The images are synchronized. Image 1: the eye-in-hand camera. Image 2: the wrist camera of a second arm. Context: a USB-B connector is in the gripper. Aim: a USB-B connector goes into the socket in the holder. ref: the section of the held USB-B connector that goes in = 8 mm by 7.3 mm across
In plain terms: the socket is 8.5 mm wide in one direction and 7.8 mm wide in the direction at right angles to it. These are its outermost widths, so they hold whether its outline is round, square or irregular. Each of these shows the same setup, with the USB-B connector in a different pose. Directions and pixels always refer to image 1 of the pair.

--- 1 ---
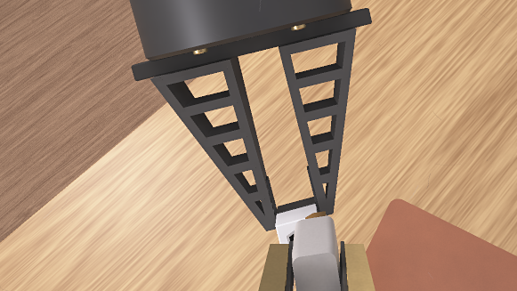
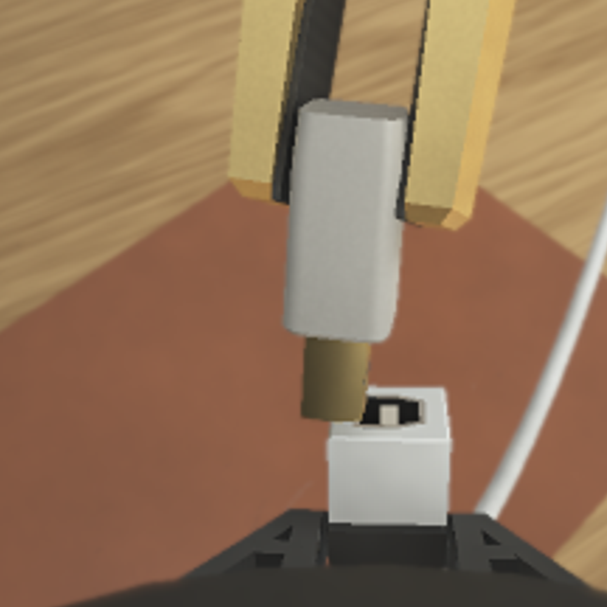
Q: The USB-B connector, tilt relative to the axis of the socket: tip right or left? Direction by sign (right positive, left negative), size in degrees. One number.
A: 3

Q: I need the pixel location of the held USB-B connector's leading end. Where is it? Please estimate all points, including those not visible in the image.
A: (316, 223)

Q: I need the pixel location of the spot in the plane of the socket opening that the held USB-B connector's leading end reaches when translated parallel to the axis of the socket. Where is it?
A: (316, 220)

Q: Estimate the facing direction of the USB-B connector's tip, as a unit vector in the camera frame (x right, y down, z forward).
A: [0.00, -0.05, 1.00]

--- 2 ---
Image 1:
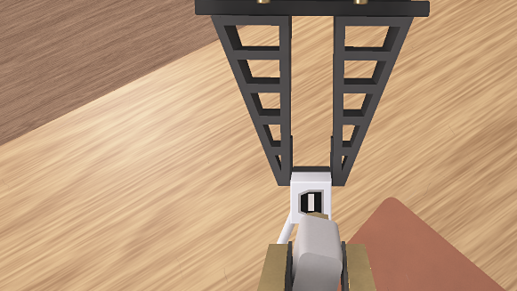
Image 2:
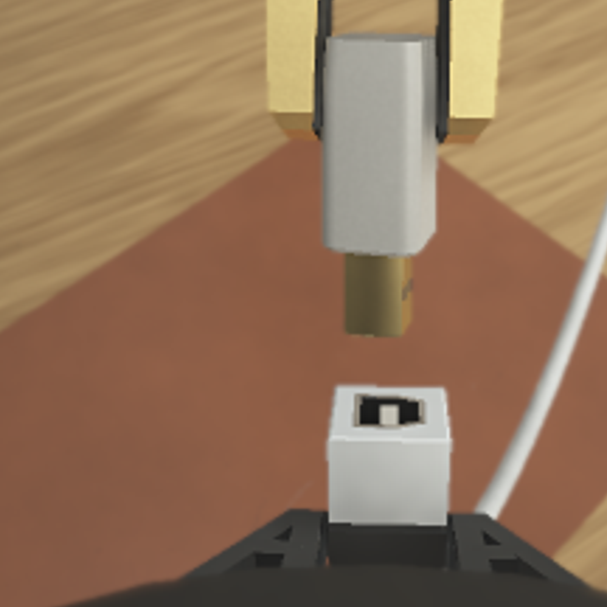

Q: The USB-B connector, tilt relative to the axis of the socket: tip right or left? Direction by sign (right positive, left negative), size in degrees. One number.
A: -1

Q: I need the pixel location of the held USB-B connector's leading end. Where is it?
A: (315, 223)

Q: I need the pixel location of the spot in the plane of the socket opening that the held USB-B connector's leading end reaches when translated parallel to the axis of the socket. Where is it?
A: (315, 212)

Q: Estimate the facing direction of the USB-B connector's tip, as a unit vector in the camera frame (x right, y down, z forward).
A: [-0.02, -0.05, 1.00]

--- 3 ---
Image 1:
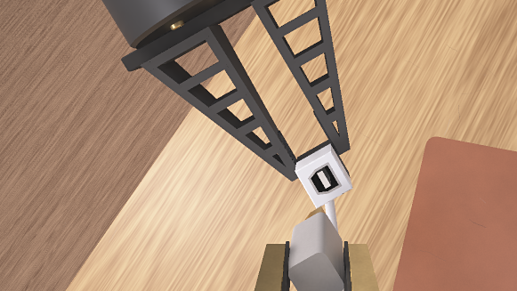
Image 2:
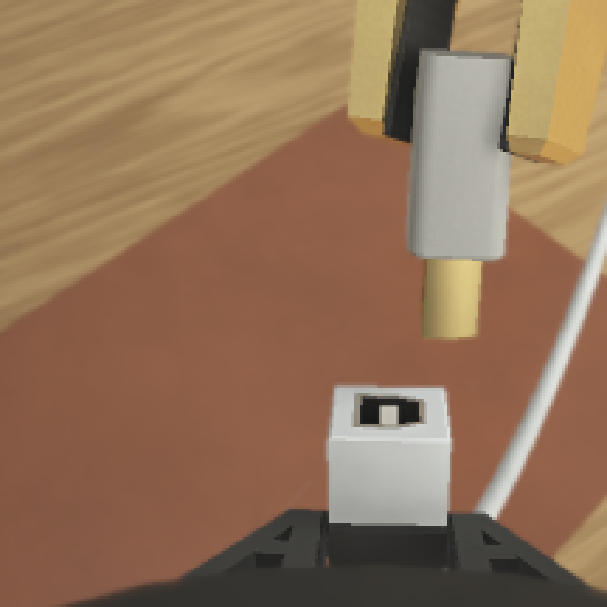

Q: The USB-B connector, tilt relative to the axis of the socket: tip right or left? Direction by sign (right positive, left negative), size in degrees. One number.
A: 1

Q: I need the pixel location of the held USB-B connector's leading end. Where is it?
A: (318, 220)

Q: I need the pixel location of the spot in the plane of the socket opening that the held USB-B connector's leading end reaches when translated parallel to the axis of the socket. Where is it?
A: (318, 212)

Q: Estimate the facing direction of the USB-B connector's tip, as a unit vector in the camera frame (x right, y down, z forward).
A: [0.02, -0.09, 1.00]
